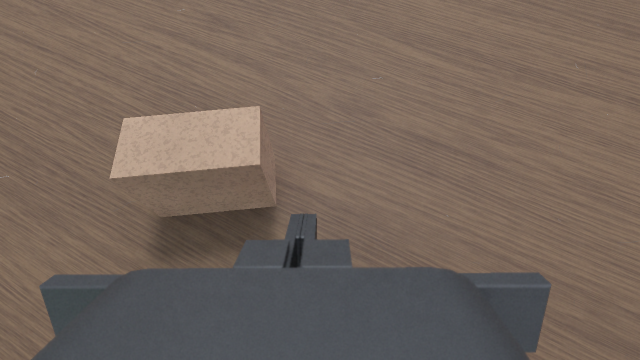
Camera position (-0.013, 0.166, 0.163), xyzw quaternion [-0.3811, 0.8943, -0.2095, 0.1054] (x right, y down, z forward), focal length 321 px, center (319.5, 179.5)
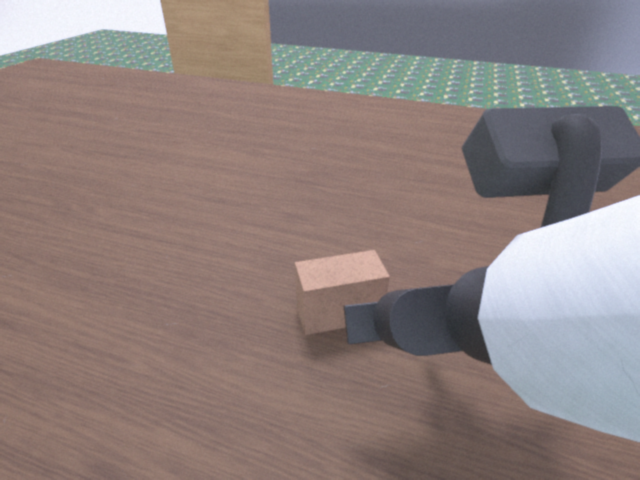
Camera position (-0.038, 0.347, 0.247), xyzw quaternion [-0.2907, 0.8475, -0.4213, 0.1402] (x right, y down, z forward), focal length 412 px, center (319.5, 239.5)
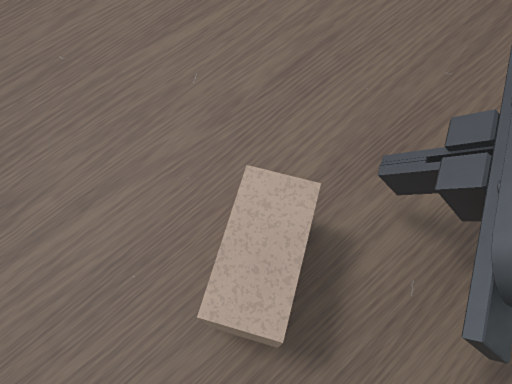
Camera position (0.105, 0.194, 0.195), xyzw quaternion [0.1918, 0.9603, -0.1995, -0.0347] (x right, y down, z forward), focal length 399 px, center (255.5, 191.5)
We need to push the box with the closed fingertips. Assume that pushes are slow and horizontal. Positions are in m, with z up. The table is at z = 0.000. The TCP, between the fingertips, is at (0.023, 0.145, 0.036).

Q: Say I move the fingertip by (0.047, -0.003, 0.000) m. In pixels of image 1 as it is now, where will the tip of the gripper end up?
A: (241, 158)

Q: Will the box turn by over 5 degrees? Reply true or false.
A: true
